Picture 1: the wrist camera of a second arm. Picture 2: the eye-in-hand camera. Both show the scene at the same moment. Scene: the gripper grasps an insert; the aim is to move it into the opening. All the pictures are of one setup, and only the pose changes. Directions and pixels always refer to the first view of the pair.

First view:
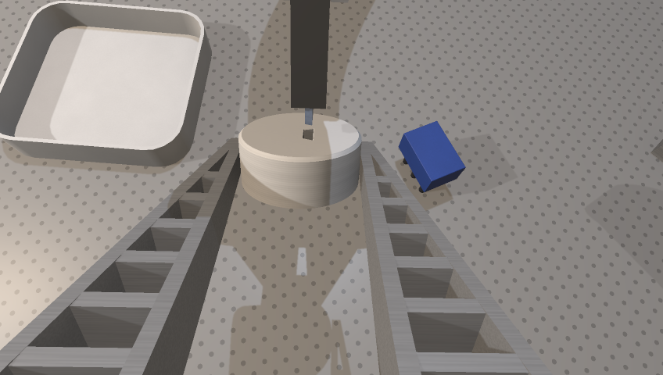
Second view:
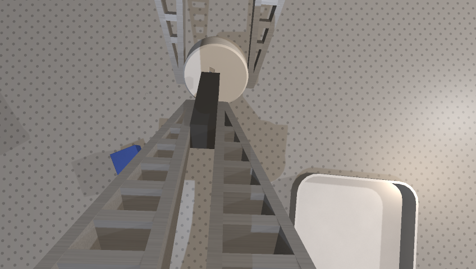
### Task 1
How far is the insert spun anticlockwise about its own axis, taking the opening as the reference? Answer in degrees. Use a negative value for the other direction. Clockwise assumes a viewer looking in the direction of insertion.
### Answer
0
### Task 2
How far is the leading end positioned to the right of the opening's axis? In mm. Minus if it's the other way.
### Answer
0.1
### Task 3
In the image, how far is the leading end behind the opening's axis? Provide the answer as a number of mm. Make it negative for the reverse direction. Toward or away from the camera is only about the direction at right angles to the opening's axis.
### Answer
-0.1
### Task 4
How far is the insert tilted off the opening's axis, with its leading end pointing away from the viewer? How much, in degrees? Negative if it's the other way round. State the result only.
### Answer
0
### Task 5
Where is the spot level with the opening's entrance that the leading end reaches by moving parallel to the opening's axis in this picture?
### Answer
(308, 133)

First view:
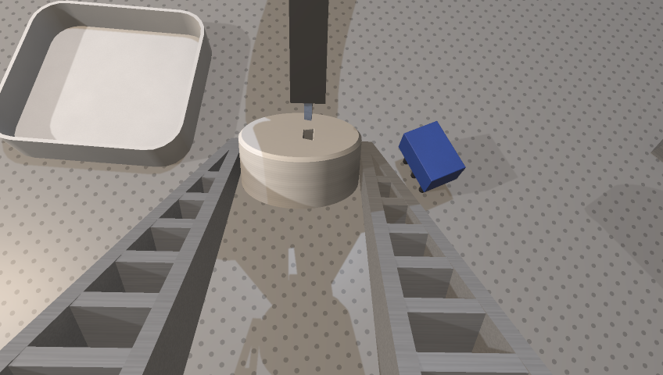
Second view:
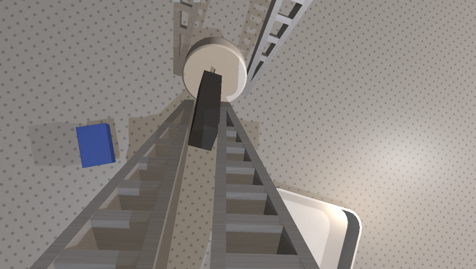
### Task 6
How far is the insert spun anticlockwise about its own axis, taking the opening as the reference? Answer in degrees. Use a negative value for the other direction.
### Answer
0
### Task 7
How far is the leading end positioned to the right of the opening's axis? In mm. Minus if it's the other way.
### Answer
-0.1
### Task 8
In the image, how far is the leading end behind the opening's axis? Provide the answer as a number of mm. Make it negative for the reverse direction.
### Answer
-0.2
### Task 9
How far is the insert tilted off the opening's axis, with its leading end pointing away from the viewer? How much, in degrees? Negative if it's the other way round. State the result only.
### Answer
0
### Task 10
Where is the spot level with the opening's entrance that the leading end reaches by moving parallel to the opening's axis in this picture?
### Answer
(308, 134)

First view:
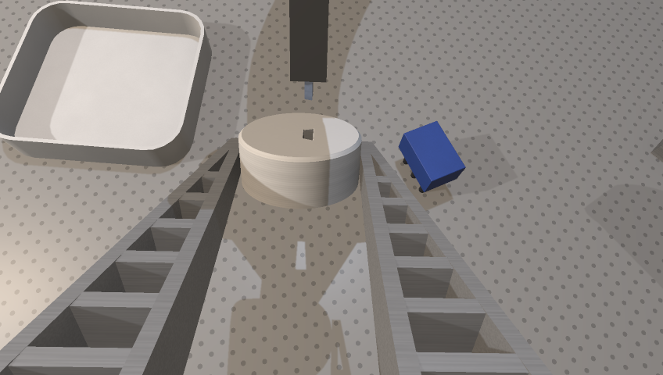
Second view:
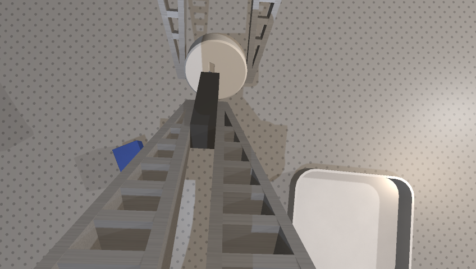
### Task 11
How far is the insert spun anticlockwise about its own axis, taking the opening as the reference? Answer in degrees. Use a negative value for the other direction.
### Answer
0
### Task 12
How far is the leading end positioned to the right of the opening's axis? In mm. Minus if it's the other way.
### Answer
0.0
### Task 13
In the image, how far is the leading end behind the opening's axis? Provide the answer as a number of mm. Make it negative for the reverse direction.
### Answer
0.0
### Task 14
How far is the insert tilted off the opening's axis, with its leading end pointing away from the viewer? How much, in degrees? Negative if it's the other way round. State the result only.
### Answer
0
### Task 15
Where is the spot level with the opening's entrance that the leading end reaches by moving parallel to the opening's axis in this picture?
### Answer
(308, 133)
